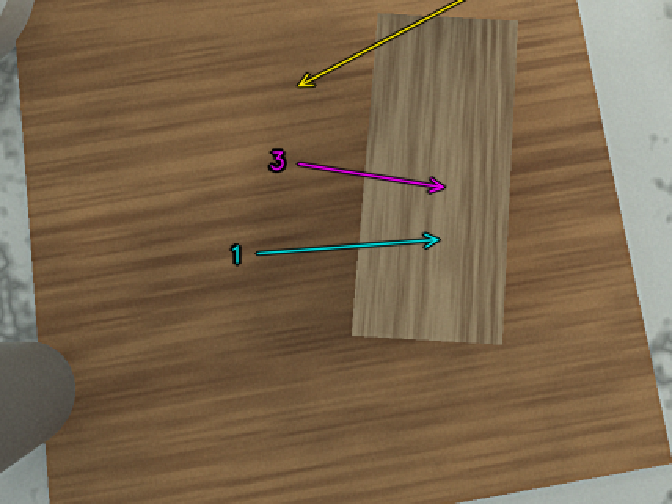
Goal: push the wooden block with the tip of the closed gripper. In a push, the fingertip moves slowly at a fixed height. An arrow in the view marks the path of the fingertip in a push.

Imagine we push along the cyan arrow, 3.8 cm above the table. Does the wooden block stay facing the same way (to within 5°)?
No

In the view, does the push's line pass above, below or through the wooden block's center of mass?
Below it

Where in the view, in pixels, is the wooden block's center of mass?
[440, 182]

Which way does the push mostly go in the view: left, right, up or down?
right
